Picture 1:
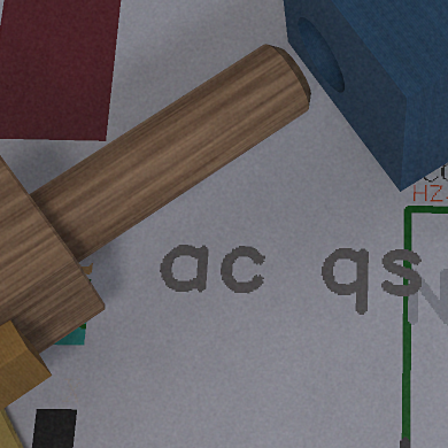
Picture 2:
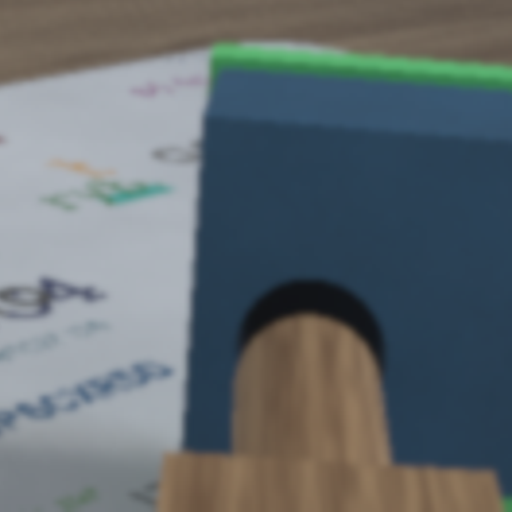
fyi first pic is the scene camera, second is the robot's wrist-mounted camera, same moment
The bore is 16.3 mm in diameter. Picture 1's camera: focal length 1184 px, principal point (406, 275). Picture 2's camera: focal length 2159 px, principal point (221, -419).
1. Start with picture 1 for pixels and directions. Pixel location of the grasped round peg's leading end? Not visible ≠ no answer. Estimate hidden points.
(294, 72)

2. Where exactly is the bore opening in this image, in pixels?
(321, 55)

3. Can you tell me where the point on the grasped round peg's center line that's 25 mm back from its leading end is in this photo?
(185, 143)

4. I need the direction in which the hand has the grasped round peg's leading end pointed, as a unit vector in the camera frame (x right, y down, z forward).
[0.79, -0.57, 0.24]

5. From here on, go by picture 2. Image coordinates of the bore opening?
(310, 354)

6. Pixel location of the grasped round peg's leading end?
(306, 381)

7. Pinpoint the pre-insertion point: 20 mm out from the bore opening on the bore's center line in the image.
(303, 423)

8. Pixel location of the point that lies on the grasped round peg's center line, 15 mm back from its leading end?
(309, 437)

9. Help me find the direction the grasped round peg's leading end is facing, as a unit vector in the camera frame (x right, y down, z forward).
[0.02, 0.01, 1.00]

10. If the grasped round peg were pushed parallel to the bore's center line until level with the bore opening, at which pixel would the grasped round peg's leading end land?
(309, 361)

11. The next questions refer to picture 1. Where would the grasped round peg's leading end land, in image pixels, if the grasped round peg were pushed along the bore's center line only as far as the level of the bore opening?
(321, 57)

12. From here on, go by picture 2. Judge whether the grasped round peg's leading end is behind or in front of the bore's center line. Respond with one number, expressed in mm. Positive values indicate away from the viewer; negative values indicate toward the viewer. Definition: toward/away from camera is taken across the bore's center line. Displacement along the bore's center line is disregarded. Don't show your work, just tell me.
+0.8

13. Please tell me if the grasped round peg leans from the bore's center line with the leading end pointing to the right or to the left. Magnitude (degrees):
3 degrees left

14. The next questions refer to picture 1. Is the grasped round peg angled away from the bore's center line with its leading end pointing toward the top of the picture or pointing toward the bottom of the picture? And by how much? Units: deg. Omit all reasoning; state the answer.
3 degrees up

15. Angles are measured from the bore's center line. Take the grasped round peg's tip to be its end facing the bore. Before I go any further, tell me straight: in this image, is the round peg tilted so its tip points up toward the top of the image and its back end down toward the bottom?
Yes

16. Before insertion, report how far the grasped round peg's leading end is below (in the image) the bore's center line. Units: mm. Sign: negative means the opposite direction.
+0.3
